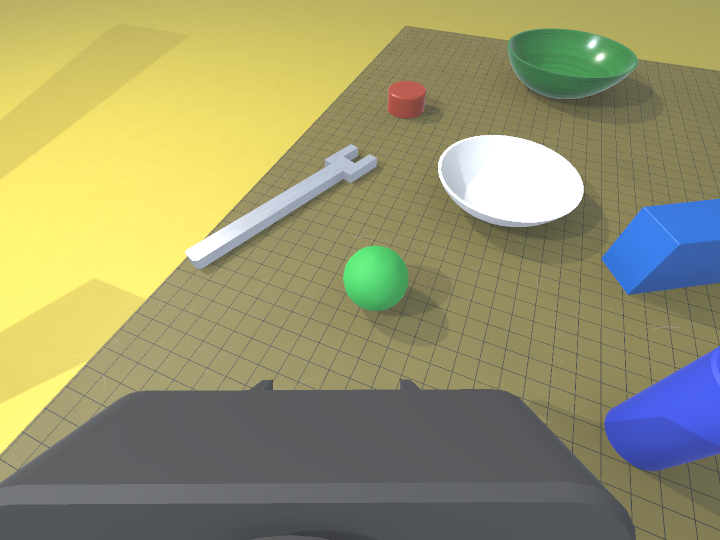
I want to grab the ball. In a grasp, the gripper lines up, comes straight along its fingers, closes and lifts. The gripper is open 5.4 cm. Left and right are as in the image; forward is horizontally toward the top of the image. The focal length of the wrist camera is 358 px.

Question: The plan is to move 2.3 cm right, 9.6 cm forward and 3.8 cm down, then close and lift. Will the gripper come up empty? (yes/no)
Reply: yes
